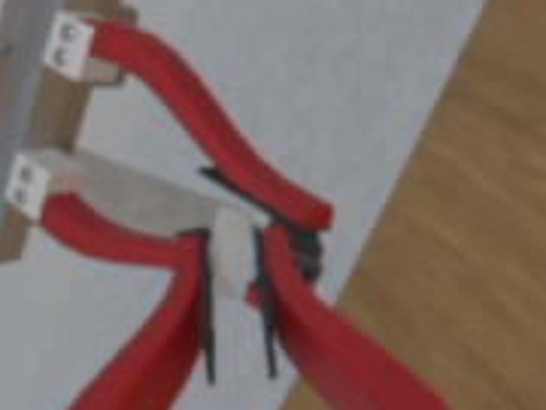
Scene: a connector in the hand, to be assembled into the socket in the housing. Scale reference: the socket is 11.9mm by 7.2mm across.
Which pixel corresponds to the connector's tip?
(228, 230)

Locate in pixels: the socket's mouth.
(293, 288)

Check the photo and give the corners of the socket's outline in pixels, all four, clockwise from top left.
(288, 263), (315, 271), (297, 312), (271, 304)

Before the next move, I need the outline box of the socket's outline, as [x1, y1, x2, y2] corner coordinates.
[271, 263, 315, 312]

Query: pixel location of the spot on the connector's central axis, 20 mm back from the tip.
(233, 265)

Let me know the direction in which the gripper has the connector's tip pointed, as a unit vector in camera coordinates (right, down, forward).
[-0.11, -0.36, 0.93]

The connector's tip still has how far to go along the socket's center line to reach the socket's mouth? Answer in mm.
1 mm

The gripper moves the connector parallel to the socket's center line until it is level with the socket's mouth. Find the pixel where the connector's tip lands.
(228, 229)

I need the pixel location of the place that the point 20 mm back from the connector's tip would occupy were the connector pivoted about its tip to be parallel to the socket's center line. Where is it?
(231, 268)

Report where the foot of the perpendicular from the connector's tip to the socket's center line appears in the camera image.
(293, 289)

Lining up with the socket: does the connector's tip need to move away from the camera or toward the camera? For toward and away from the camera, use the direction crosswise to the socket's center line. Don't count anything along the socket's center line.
away

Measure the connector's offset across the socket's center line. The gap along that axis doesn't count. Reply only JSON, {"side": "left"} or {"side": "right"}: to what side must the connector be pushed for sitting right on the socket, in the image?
{"side": "right"}

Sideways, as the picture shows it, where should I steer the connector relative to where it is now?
Further right

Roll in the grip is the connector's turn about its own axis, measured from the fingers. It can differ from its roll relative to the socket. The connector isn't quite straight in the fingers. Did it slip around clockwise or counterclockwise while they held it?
It slipped around clockwise, 19 degrees.

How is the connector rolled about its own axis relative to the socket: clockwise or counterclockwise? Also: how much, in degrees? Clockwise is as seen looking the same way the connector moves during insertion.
counterclockwise, 6°

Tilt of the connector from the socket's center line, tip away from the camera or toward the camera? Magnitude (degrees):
away, 2°
